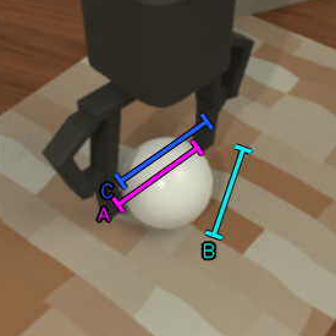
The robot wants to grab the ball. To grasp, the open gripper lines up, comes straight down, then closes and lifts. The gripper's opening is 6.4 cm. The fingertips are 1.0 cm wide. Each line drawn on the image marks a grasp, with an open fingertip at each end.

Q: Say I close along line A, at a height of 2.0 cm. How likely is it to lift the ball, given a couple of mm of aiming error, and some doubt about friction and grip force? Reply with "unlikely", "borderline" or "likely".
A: likely
